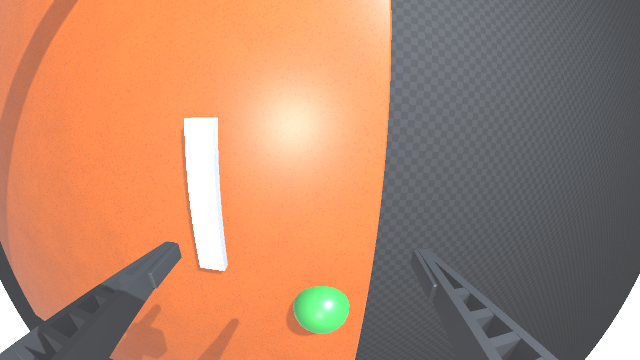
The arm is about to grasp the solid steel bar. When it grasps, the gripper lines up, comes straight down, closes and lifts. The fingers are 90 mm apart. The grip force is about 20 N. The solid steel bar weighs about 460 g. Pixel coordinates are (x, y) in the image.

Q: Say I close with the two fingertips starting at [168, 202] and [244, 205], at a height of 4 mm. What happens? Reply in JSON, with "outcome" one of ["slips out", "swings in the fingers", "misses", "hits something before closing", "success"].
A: {"outcome": "success"}
